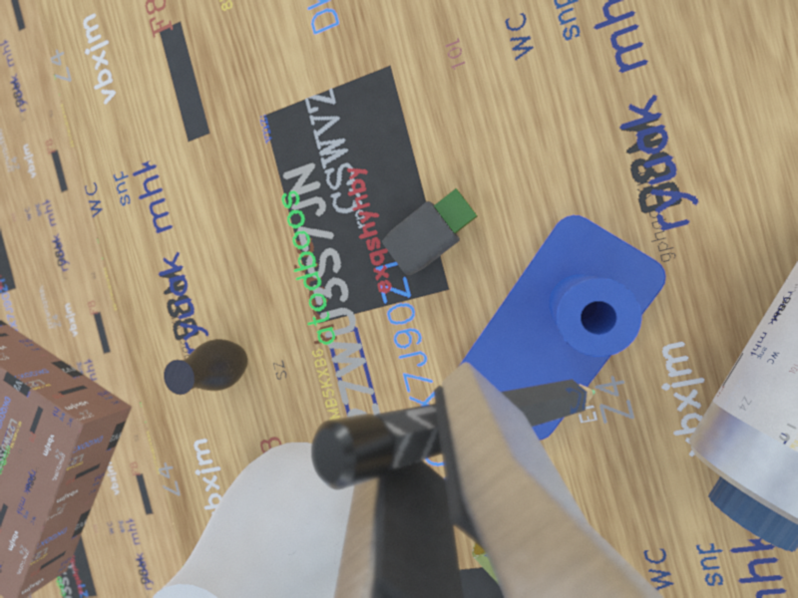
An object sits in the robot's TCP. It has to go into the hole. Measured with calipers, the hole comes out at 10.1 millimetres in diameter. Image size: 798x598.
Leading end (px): (593, 391)
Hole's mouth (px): (598, 317)
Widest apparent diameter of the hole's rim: 37 px
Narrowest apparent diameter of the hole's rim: 34 px
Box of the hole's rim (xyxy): [580, 300, 616, 334]
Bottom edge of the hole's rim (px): (597, 334)
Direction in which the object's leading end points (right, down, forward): [0.69, 0.04, 0.73]
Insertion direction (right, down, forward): [0.25, -0.07, 0.97]
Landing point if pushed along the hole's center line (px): (585, 377)
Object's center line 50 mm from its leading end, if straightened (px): (631, 467)
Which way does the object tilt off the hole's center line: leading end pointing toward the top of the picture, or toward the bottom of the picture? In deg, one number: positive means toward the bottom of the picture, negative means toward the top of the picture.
+5
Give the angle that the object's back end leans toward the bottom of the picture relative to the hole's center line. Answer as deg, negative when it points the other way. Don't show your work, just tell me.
-5
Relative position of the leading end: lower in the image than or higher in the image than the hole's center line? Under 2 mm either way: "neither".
Lower
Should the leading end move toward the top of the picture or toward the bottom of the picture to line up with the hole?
Up
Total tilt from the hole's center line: 29°
